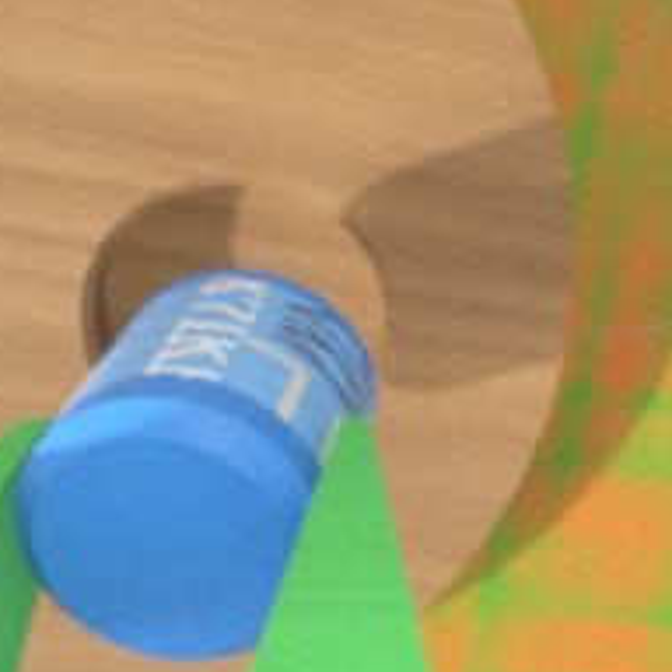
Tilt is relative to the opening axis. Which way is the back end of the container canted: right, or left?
It's canted left.
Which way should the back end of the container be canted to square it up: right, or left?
It should be canted right.
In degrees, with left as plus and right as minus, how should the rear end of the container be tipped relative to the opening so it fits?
-10.2°
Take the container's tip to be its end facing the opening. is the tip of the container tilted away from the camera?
no
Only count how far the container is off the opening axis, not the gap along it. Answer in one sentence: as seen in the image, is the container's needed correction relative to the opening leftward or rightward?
Its needed correction is leftward.
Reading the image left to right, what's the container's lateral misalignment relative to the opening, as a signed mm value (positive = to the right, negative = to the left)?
+2 mm
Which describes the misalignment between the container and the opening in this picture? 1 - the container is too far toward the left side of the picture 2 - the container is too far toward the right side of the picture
2
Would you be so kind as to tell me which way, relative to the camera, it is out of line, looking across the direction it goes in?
Away from the camera
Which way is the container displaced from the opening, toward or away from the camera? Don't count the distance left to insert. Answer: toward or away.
away
